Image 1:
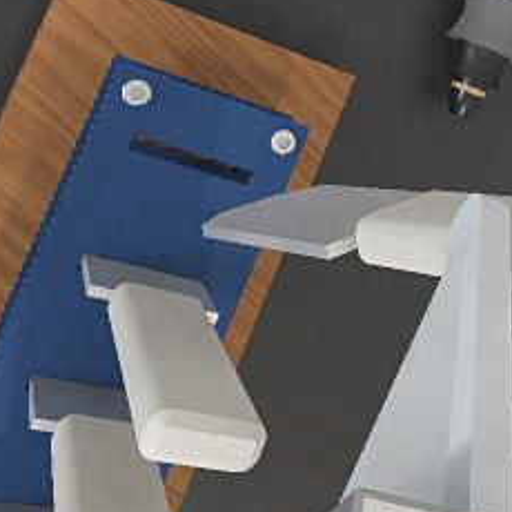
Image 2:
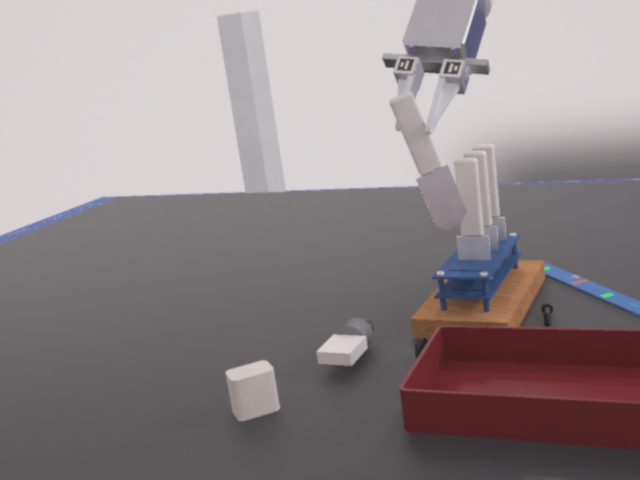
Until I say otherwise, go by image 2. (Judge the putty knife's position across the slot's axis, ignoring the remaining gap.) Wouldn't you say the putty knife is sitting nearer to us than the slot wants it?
No
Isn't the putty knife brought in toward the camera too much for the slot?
No
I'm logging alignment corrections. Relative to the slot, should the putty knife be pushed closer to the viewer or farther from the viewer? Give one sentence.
It should be pushed closer to the viewer.
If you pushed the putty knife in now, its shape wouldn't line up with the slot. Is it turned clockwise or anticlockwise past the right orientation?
It's turned anticlockwise past it.
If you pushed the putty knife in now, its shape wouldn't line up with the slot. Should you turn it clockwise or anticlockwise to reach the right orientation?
Turn it clockwise.
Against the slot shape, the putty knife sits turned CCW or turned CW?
CCW
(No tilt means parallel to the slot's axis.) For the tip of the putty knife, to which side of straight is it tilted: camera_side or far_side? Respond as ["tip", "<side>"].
["tip", "far_side"]
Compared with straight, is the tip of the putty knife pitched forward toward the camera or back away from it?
The tip is pitched back away from the camera.
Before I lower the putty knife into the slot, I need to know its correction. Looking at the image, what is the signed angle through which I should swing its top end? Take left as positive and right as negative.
-15°
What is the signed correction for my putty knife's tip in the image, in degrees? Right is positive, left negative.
-15°
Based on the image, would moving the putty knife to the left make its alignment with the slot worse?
Yes
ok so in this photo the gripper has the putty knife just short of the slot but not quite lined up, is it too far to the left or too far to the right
too far to the left
